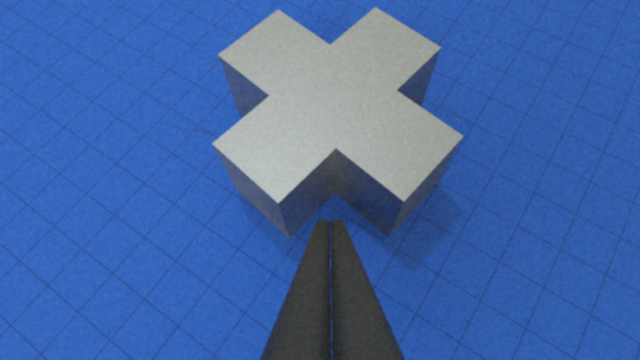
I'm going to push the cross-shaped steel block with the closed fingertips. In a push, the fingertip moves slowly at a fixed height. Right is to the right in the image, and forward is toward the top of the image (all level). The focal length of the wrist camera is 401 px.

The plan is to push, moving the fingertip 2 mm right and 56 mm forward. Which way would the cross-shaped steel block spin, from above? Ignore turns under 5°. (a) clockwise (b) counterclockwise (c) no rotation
c

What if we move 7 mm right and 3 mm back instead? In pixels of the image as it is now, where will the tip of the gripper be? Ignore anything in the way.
[354, 245]

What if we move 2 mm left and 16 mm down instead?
[325, 250]
